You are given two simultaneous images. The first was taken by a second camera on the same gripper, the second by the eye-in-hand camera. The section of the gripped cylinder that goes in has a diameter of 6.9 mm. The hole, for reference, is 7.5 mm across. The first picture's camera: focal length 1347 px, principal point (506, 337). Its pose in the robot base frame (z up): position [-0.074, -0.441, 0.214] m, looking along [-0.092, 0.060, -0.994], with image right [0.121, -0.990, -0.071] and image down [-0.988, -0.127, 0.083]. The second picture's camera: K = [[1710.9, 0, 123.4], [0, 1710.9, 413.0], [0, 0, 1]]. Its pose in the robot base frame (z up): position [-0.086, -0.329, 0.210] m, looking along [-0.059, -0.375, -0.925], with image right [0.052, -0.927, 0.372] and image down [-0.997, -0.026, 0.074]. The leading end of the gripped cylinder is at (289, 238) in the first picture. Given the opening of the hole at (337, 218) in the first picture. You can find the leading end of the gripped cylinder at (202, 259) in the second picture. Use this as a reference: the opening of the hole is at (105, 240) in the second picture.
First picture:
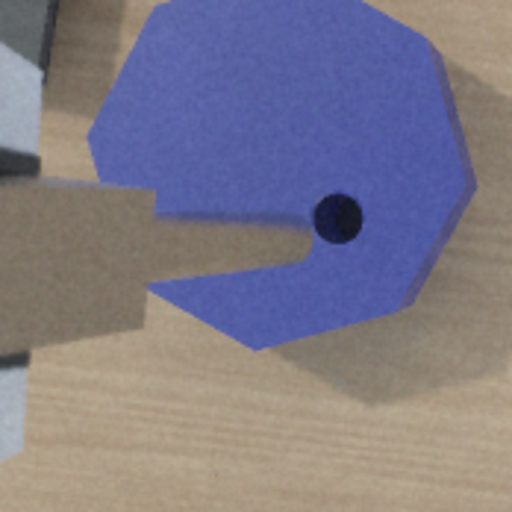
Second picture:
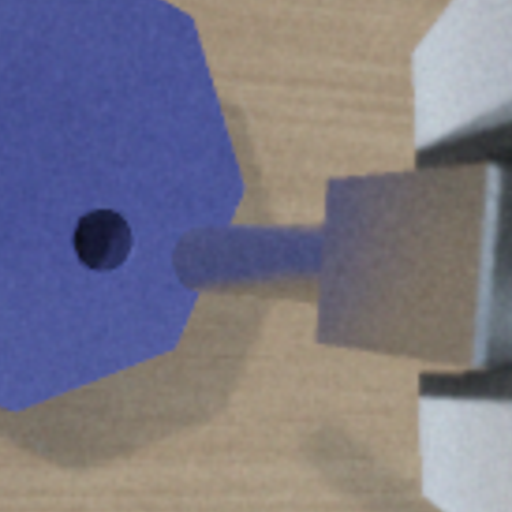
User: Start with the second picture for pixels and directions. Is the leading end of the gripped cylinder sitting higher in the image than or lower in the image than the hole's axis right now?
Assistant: lower

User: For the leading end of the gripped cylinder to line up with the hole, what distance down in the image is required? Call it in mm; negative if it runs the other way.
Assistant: -2.5

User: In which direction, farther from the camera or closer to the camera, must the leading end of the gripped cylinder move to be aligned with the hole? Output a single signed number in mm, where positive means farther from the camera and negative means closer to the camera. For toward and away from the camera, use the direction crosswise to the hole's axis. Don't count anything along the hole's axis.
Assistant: 0.4

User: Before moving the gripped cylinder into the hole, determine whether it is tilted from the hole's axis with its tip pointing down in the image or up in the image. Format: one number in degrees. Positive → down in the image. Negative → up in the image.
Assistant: -1

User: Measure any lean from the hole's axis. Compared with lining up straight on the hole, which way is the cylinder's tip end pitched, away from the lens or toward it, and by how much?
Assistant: Away from the lens, 7°

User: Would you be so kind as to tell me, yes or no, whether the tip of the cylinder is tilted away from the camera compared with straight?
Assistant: Yes
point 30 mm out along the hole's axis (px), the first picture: (289, 217)
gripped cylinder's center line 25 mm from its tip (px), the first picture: (205, 243)
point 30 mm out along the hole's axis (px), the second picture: (210, 234)
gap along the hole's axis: 28.6 mm
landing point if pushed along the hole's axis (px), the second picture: (102, 261)
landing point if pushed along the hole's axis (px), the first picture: (334, 236)

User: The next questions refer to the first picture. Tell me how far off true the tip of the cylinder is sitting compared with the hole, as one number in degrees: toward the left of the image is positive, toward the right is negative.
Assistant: -7°

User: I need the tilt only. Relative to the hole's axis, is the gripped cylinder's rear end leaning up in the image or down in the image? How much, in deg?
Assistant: 1° down
